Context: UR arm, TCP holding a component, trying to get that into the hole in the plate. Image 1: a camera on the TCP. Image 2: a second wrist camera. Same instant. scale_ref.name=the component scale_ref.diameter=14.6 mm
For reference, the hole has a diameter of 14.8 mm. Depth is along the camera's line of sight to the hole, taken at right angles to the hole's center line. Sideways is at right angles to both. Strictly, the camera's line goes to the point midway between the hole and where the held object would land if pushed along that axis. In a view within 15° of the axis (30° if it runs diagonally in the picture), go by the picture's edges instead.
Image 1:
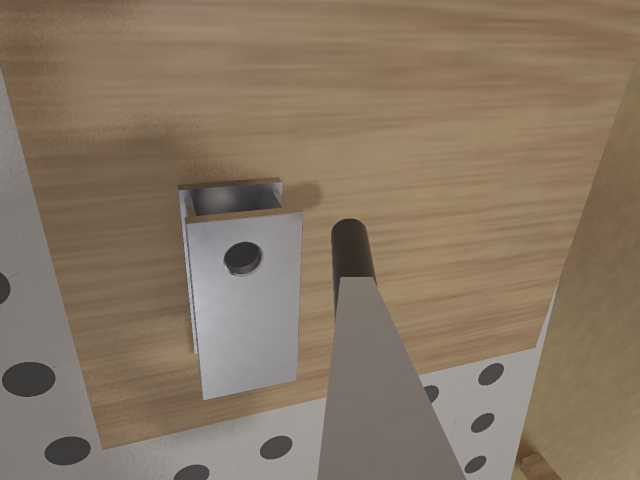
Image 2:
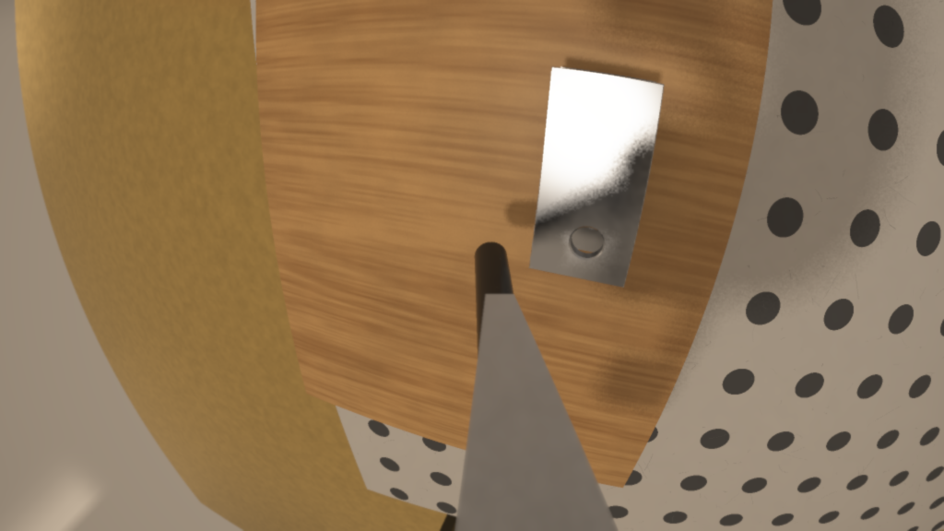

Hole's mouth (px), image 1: [243, 259]
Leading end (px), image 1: [349, 234]
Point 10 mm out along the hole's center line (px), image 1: [248, 272]
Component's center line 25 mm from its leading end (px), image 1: [352, 267]
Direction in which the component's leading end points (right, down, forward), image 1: [0.00, -0.48, 0.88]
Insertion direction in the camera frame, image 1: [-0.33, -0.47, 0.82]
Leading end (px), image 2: [490, 256]
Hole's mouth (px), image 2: [586, 243]
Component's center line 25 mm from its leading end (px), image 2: [493, 285]
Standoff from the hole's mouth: 9.3 mm
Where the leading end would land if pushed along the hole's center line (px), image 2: [496, 248]
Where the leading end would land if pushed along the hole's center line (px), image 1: [340, 224]

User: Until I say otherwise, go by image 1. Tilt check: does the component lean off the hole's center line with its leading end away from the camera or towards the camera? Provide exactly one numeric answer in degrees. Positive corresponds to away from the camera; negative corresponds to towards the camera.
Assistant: +10

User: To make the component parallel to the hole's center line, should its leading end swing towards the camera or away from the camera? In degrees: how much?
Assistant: Towards, 10°

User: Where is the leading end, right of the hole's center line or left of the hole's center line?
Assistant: Right

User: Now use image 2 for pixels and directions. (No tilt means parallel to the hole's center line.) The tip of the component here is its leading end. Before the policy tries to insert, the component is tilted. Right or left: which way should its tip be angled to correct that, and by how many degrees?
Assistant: Right, 19 degrees
